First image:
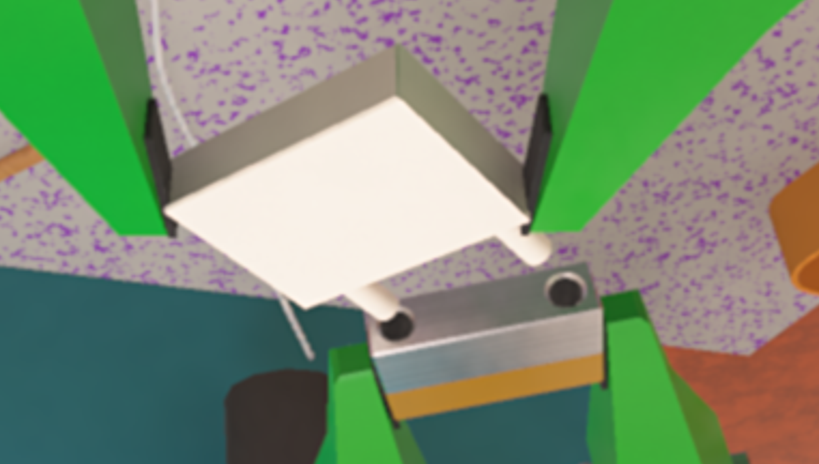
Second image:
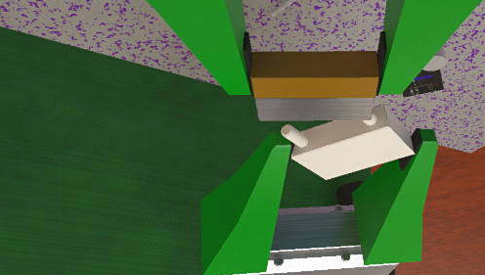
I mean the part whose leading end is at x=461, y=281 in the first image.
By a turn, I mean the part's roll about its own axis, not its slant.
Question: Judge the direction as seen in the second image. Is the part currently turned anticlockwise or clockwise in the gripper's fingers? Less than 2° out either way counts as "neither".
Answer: neither

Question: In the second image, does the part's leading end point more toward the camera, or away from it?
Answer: Toward

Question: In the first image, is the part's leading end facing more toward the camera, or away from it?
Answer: Away

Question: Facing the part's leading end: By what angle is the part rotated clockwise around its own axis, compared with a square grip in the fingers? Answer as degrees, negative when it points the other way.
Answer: -1.4
